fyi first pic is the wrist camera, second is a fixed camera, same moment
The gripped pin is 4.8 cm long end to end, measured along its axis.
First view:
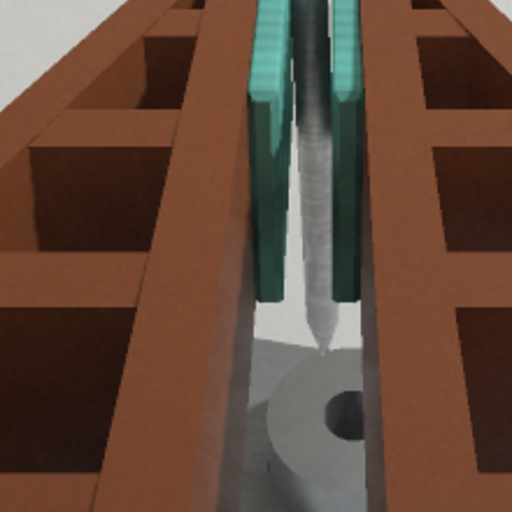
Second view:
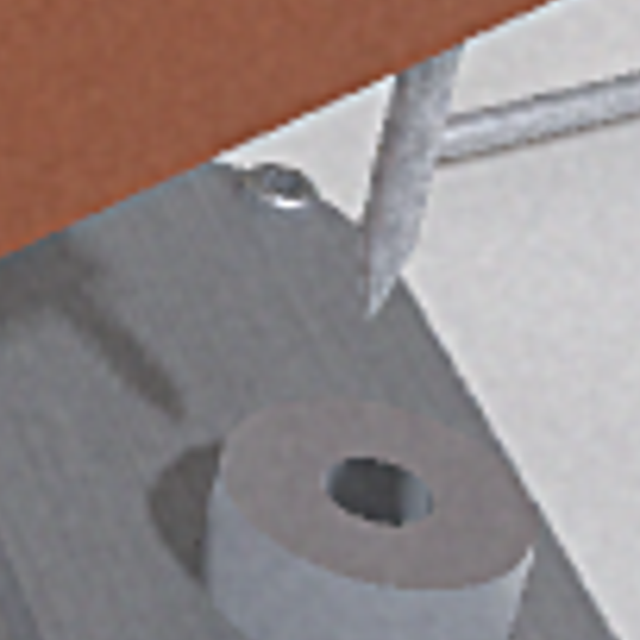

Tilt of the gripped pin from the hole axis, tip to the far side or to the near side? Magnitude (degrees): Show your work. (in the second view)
If it were straight, the gripped pin would be seen about 59° from end-on
It's seen about 60° from end-on
Its rear end leans 60 - 59 = 1° to the far side, so its tip points to the near side
=> 1° to the near side
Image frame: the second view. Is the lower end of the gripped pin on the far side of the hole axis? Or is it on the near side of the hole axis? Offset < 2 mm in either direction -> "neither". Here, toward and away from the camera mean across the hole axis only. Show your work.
The second view: tip at (368, 316), hole at (378, 491)
The first view: tip at (324, 354), hole at (353, 415)
Let g be the gap along the axis, d the offset away from the second view's camera, and s the offset to the right in the second view
s ≈ -2.5 mm
In the second view it looks 7.6 mm out along the axis: 0.83 g + 0.55 d = 7.6
In the first view it looks -2.5 mm across the axis (right is positive): -0.79 d + 0.61 s = -2.5
Solving: g = 8.3 mm, d = 1.2 mm
=> neither
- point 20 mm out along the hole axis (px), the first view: (356, 234)
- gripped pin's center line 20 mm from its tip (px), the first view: (315, 157)
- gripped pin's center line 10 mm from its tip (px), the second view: (412, 130)
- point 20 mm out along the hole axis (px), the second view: (474, 130)
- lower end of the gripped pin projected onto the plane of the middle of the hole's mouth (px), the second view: (330, 463)
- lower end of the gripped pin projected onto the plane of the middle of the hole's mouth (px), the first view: (324, 426)
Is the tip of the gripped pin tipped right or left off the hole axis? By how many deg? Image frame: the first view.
2° right
